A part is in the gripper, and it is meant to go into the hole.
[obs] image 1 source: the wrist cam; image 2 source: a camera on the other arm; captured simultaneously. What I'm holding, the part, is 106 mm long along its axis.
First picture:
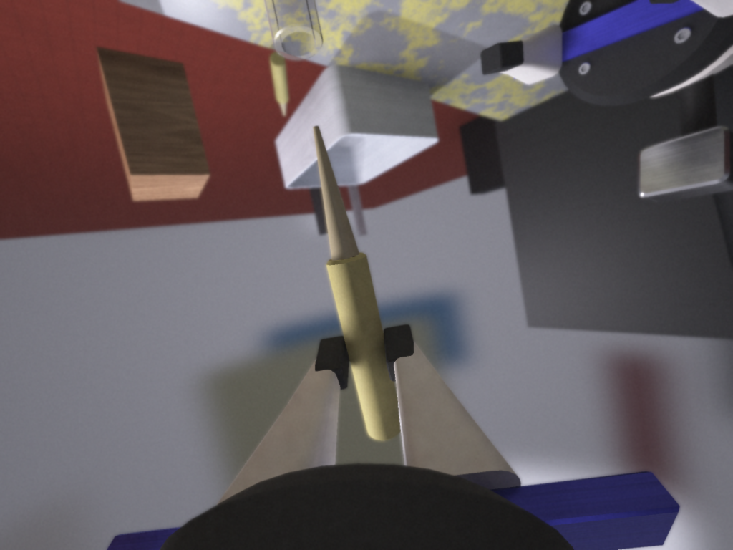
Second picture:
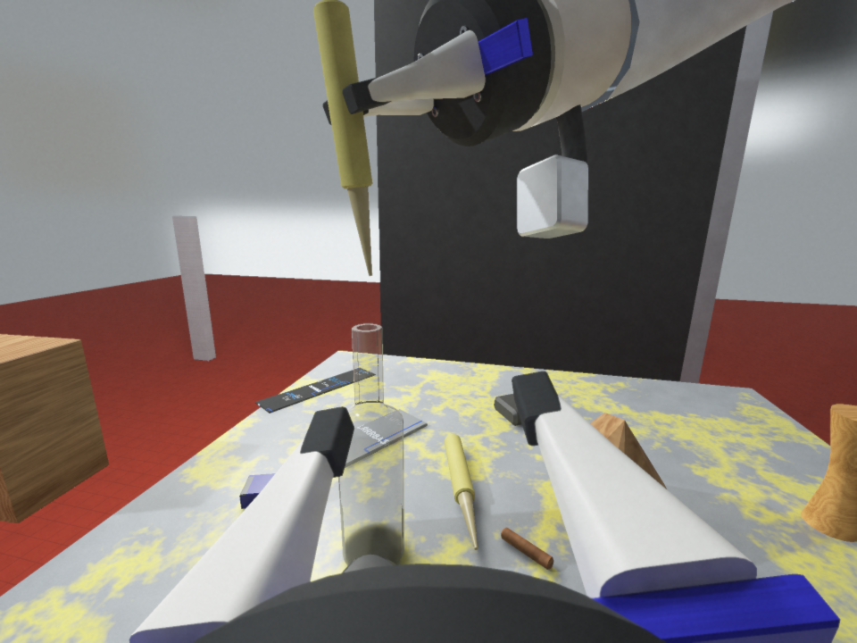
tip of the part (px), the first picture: [315, 126]
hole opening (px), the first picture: [299, 44]
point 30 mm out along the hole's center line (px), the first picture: [320, 146]
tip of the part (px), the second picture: [370, 275]
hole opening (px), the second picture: [367, 327]
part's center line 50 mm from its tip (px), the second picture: [353, 162]
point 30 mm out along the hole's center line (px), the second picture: [365, 265]
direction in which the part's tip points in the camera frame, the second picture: [0.10, 0.94, 0.32]
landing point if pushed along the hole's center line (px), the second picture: [372, 326]
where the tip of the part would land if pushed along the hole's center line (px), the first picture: [297, 38]

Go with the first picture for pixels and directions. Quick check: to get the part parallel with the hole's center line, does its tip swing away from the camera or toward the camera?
away

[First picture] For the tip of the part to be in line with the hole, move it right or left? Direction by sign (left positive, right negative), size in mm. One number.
-0.2

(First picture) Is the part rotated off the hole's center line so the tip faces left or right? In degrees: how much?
left, 1 deg

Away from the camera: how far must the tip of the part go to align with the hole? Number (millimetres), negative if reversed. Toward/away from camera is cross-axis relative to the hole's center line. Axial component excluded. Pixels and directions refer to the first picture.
2.5

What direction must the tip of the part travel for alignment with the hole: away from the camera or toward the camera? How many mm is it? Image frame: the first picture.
away, 2.5 mm
